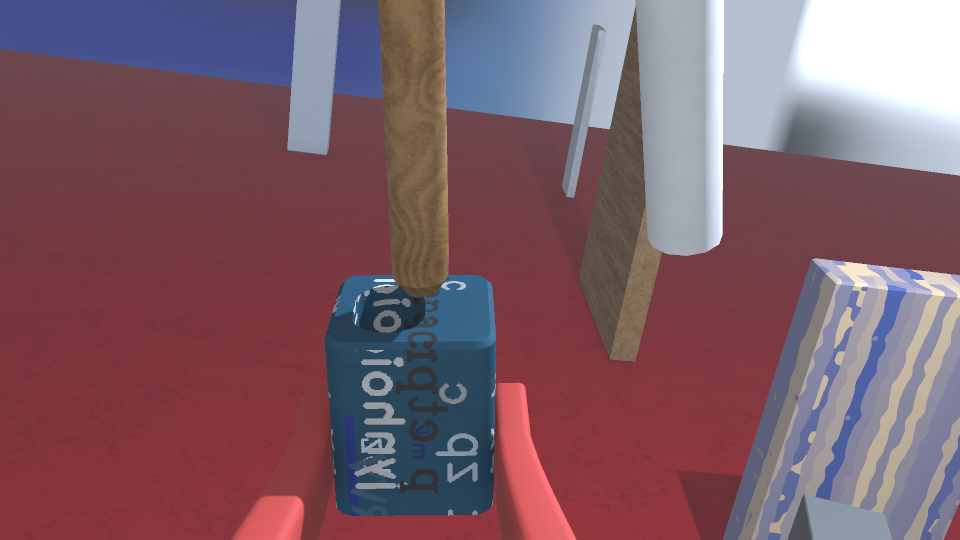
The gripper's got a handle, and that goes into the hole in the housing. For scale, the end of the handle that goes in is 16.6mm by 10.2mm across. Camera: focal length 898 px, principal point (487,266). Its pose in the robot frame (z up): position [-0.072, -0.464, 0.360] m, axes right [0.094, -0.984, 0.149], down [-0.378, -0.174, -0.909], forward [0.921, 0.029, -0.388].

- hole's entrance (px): (389,307)
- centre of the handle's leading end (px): (421,283)
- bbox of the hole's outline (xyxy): [351, 285, 425, 332]
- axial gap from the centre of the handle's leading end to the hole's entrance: 5.0 mm
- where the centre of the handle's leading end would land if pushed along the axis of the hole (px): (422,307)
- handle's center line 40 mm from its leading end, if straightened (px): (417,70)

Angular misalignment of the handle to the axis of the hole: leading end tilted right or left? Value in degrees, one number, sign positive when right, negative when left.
1

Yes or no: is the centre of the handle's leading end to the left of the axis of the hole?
no

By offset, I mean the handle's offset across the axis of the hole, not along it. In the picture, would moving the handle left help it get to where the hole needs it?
Yes

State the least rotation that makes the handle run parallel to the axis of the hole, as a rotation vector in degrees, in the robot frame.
[0, 5, -1]

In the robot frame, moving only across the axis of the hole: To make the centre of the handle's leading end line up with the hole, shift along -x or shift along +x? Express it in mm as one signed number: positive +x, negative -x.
-0.8

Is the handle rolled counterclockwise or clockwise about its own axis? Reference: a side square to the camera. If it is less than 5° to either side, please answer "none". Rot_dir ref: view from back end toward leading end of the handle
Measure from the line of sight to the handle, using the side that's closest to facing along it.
none

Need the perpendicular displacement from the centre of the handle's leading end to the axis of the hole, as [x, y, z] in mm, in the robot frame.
[-0.8, 6.1, -0.9]

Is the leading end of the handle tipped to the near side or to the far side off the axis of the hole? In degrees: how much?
far side, 6°

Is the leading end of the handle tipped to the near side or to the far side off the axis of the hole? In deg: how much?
far side, 6°

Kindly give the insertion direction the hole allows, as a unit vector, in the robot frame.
[0.02, -0.14, -0.99]
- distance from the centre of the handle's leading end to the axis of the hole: 6.2 mm
